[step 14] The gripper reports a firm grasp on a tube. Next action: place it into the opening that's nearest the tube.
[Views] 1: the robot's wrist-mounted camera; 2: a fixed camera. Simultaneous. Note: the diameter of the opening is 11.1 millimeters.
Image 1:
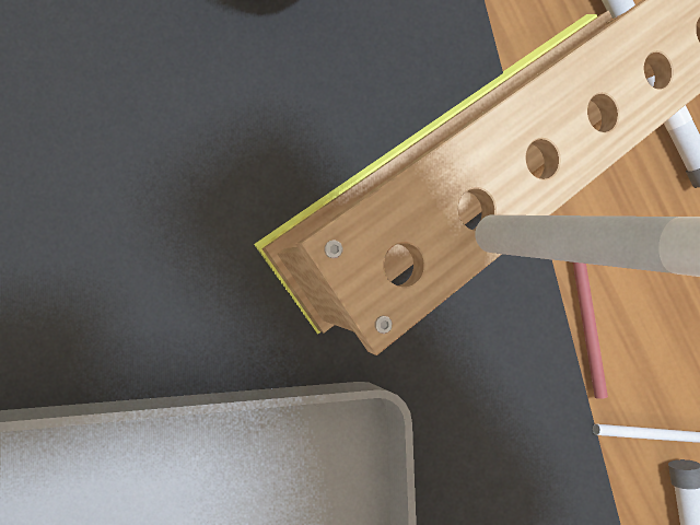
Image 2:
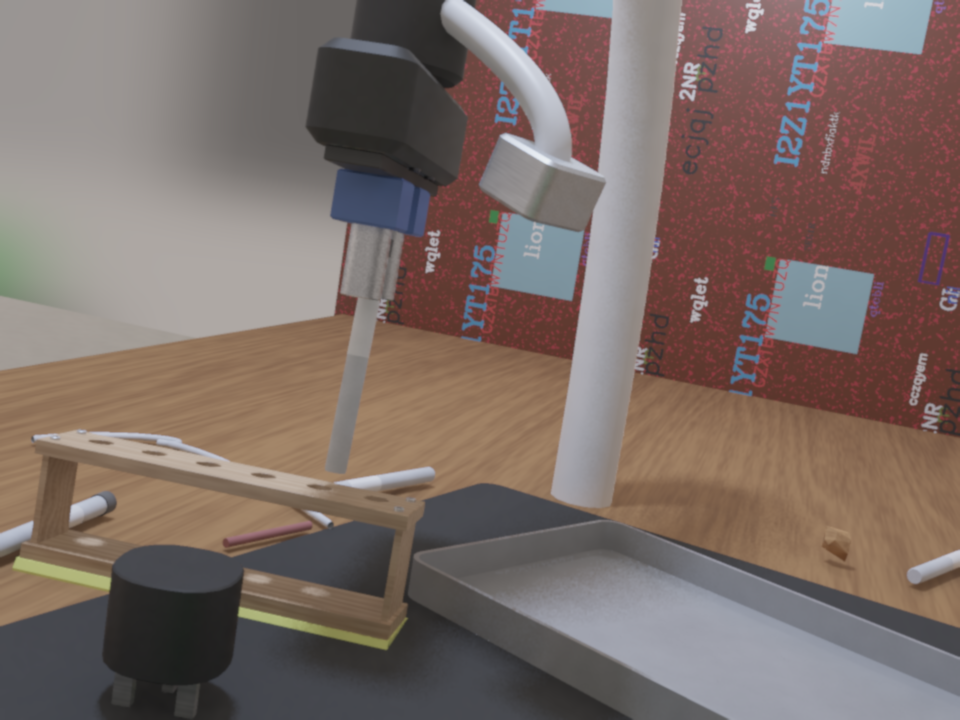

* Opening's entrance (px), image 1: (477, 209)
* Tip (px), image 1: (489, 233)
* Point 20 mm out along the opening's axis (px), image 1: (525, 201)
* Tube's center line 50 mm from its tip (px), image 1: (670, 244)
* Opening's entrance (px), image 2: (319, 486)
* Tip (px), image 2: (335, 472)
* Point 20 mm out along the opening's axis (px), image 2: (326, 441)
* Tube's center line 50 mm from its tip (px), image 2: (357, 359)
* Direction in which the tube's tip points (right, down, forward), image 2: [-0.19, 0.98, -0.02]
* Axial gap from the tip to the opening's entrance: 6.6 mm
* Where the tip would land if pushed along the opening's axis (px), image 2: (332, 486)
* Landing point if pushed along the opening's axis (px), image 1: (475, 234)
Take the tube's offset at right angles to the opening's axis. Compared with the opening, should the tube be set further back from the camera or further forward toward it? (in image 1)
Further back
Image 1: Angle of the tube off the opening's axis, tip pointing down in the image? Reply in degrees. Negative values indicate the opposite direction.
-5
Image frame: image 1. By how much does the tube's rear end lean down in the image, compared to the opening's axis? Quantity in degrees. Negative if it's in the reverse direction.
+5
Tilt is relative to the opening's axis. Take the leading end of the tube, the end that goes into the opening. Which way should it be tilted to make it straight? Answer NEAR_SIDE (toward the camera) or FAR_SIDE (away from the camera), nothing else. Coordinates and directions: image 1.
FAR_SIDE
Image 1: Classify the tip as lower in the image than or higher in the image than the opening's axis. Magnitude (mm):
Lower, 6.5 mm
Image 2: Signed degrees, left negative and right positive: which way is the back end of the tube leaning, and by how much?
+2°
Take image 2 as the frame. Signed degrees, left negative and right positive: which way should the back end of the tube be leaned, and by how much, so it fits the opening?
-2°
